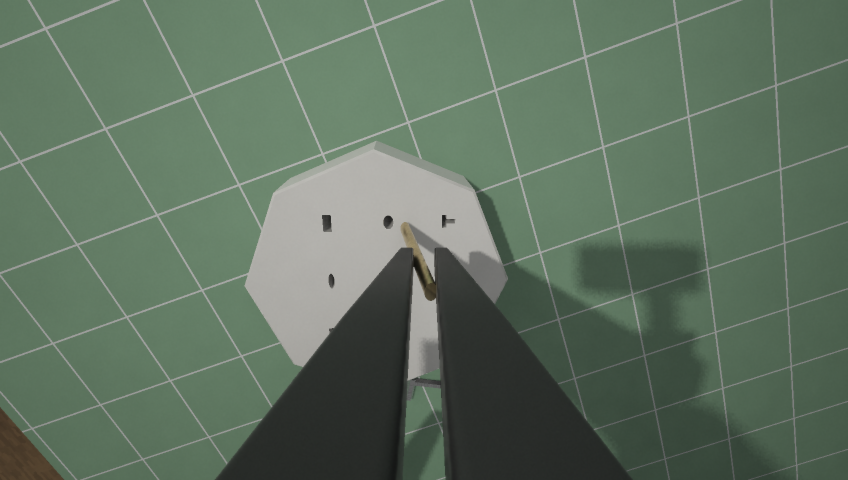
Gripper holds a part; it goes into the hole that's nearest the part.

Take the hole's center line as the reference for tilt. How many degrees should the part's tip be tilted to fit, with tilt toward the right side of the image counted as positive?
6°

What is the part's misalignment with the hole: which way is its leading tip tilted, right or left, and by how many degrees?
Left, 6 degrees

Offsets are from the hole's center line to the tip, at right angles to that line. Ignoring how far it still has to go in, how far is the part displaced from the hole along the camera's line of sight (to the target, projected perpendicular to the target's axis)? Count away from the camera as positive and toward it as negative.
+2.6 mm

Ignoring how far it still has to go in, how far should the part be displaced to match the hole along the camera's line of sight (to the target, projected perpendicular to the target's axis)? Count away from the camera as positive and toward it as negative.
-2.6 mm

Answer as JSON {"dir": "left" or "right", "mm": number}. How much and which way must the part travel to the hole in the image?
{"dir": "left", "mm": 8.8}
